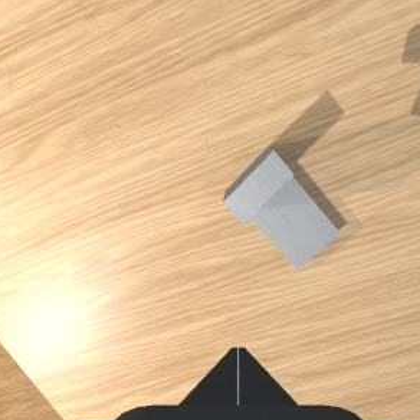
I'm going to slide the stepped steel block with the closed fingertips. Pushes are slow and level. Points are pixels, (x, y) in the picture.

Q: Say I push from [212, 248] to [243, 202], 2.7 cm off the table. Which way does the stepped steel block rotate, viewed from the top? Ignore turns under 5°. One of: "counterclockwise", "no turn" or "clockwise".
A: clockwise
